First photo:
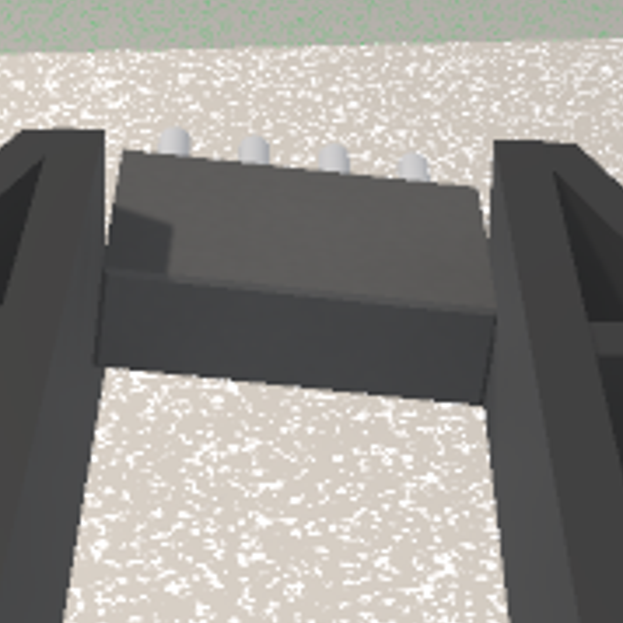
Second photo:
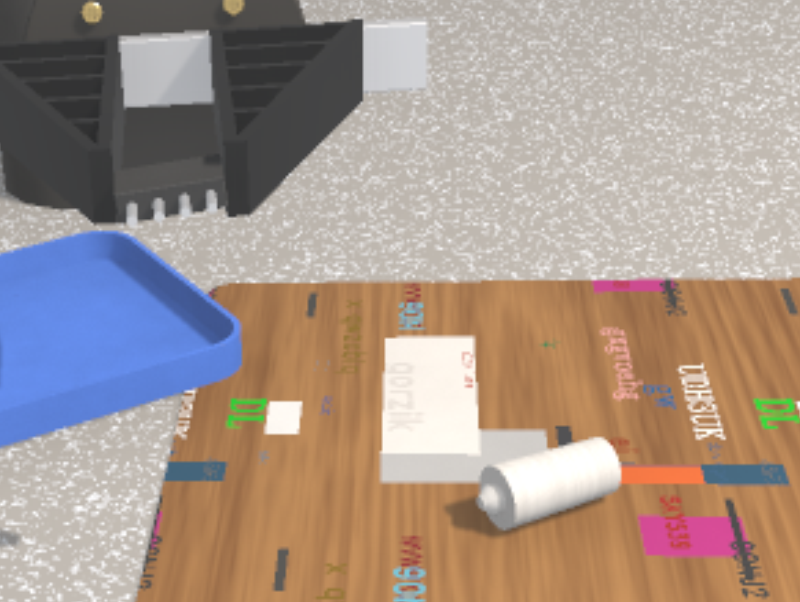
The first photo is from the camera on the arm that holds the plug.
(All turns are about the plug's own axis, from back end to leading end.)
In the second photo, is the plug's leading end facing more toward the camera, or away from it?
toward

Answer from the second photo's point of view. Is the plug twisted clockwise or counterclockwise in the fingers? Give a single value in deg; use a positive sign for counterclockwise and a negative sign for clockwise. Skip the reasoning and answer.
+6
